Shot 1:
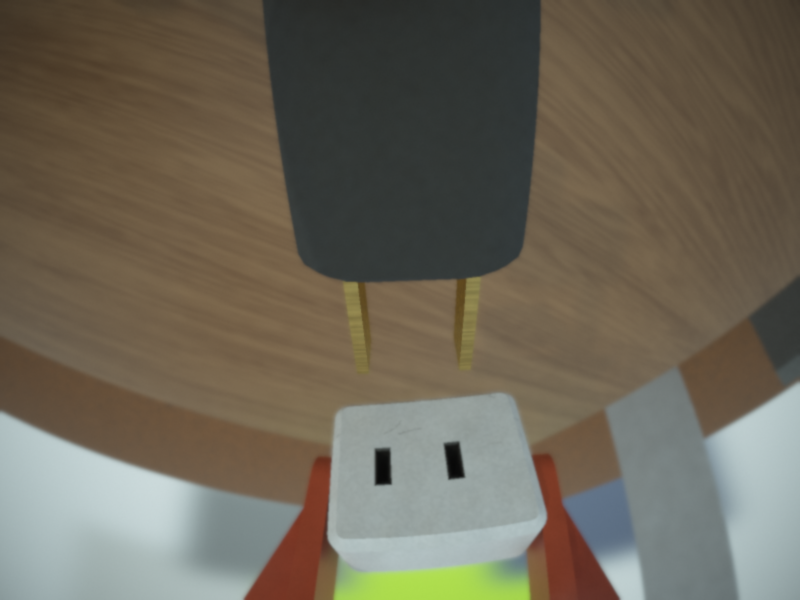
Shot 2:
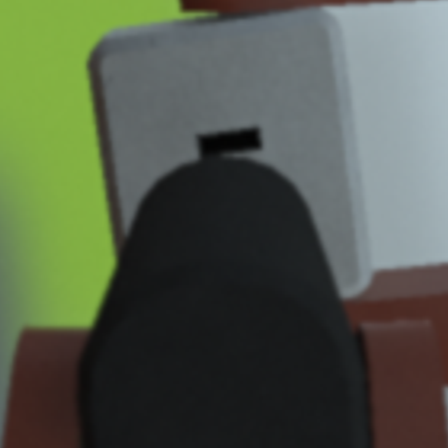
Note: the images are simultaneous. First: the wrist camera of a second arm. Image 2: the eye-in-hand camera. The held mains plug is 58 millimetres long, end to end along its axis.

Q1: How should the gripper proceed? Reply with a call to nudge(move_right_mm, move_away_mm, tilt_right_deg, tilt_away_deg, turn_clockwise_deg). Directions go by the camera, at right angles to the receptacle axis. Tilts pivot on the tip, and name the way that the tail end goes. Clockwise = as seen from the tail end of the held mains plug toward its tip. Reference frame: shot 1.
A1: nudge(-0.4, -1.9, -2, -1, -2)
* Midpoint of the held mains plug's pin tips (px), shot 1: (413, 357)
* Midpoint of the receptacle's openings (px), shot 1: (418, 463)
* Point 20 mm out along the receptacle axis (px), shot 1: (413, 395)
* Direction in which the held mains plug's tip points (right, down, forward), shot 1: [0.04, 0.81, 0.59]
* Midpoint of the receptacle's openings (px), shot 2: (236, 193)
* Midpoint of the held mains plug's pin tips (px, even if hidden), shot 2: (226, 243)
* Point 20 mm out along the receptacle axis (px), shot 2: (243, 232)
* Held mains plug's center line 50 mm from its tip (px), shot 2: (226, 413)
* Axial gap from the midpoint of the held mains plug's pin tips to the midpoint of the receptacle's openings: 26 mm
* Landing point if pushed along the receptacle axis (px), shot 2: (220, 191)
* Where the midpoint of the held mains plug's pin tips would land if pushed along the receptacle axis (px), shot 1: (420, 454)
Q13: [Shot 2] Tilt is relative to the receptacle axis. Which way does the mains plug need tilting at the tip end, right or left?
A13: Left
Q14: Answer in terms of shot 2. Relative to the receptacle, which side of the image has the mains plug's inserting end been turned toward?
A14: Right
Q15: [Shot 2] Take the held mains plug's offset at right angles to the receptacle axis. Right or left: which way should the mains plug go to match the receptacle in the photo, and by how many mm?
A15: Right, 2 mm
